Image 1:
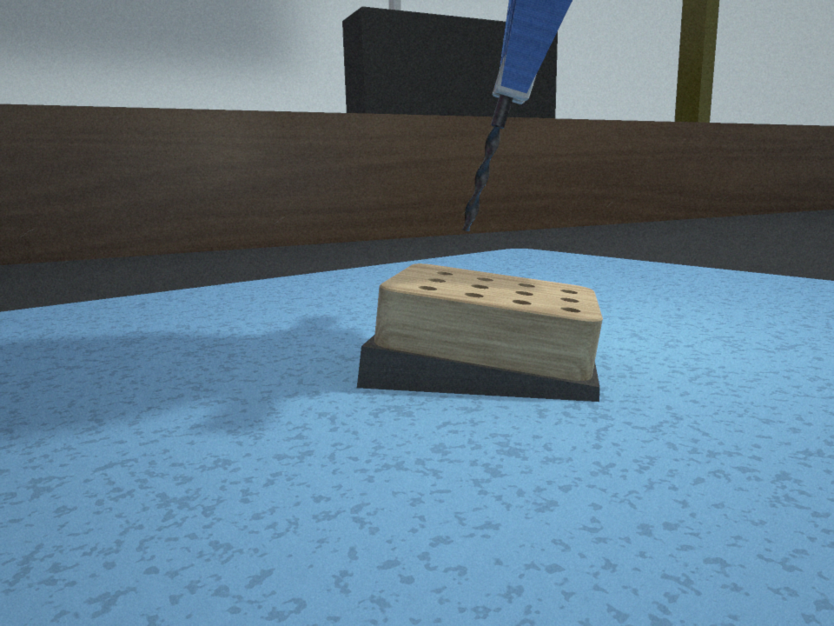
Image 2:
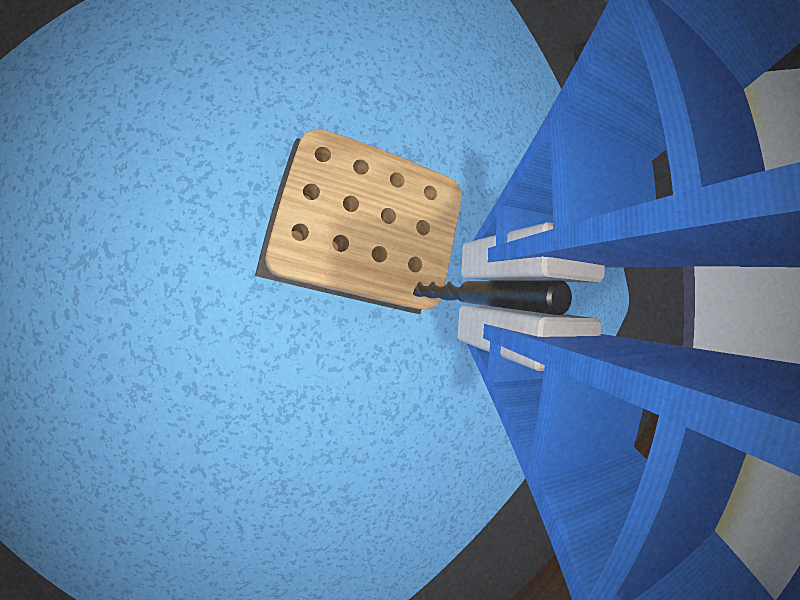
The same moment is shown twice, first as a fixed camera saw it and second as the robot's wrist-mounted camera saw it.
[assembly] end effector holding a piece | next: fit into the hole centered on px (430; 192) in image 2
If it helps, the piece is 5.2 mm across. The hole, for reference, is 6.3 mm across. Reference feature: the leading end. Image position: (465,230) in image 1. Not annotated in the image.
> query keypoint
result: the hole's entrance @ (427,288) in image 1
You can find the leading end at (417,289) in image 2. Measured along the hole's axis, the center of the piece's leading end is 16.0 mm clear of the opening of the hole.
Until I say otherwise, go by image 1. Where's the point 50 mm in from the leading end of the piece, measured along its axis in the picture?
(505,99)

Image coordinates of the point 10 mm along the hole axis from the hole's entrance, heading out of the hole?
(431,258)

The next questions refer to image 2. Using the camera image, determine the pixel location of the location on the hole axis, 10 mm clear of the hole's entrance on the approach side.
(443,187)

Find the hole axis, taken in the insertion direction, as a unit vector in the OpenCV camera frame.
[-0.39, -0.04, 0.92]

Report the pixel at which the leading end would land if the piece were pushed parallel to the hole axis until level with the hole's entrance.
(399,288)

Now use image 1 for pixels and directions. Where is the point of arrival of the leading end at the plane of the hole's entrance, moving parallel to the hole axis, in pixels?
(460,270)

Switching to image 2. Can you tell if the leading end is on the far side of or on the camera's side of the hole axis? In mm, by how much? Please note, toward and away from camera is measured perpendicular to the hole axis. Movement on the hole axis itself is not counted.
camera's side, 24.5 mm

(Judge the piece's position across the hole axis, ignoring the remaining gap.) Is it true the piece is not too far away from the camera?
Yes

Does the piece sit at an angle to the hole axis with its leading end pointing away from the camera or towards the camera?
away

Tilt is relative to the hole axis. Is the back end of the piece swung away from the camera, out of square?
No

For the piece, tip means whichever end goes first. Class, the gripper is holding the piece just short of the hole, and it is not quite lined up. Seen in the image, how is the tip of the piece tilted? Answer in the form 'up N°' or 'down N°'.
down 3°

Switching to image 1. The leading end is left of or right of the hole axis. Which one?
right

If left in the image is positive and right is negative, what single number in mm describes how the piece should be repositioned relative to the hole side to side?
+11.0 mm
